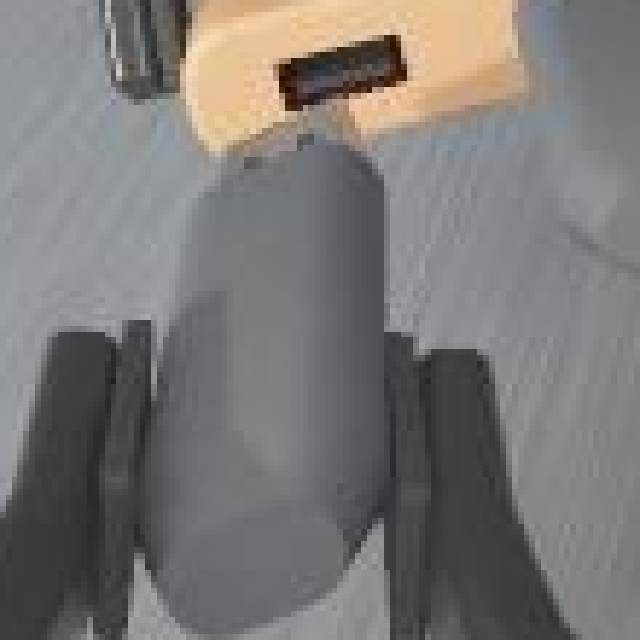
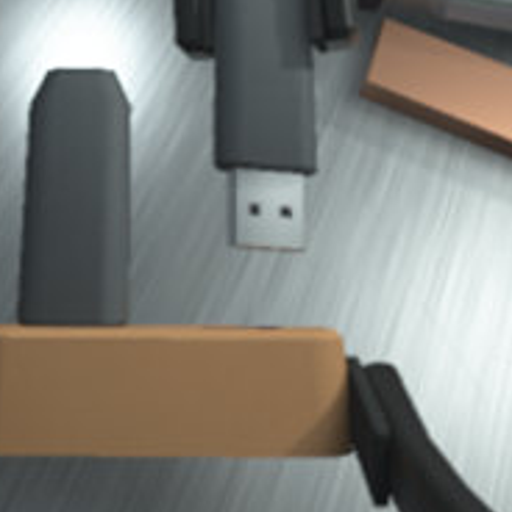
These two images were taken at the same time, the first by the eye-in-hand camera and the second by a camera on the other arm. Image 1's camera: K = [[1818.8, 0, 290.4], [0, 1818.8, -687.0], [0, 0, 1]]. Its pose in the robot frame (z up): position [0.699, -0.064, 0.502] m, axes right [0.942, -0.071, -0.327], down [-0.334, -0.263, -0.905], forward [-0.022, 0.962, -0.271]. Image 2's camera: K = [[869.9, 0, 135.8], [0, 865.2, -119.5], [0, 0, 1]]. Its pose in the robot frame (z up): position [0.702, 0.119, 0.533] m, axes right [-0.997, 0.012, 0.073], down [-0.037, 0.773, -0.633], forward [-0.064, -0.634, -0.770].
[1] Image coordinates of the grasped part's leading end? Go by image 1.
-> (293, 140)
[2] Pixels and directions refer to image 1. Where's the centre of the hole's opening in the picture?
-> (342, 72)
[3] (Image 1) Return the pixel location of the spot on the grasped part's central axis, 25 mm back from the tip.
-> (277, 307)
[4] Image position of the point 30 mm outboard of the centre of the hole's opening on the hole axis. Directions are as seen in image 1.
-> (347, 237)
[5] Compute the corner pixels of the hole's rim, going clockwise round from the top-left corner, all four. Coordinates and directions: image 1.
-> (273, 63), (398, 31), (411, 81), (286, 113)
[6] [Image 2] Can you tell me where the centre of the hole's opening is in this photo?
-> (239, 327)
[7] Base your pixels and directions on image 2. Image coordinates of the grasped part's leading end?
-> (266, 249)
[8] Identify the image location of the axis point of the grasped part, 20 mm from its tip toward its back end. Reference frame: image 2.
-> (264, 123)
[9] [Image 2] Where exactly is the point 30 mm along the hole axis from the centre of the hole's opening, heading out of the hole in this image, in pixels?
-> (232, 130)
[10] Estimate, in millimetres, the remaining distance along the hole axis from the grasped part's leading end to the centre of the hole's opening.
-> 11.3 mm
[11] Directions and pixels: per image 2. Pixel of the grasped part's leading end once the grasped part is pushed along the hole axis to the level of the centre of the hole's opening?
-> (270, 327)
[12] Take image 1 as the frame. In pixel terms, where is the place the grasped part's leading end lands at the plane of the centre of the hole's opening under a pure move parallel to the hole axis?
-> (295, 84)
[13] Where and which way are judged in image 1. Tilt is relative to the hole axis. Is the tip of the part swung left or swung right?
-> It's swung right.
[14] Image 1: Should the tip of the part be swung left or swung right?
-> It should be swung left.
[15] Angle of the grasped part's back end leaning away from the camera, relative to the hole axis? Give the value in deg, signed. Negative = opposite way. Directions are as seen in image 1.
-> 2.2
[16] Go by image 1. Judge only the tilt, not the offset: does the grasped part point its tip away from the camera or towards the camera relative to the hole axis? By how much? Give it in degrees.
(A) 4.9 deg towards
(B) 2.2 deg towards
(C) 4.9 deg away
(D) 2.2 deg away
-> B
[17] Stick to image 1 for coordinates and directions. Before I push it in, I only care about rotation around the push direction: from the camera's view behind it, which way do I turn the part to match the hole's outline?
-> Clockwise
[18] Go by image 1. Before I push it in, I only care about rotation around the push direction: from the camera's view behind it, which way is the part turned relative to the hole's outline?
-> Counterclockwise
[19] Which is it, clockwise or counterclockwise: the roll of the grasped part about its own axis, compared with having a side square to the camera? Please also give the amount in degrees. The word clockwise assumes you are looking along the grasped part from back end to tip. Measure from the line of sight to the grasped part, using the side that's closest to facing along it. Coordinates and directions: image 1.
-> 31.3 deg counterclockwise
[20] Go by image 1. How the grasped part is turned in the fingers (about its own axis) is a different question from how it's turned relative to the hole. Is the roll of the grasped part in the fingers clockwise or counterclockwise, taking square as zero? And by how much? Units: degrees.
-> 28.8 deg counterclockwise
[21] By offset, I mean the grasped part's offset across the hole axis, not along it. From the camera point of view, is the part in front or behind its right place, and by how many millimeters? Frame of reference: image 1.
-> Behind, 1.2 mm
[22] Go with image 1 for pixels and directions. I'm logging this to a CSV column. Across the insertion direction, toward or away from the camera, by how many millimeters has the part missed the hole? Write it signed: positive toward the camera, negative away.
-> -1.2
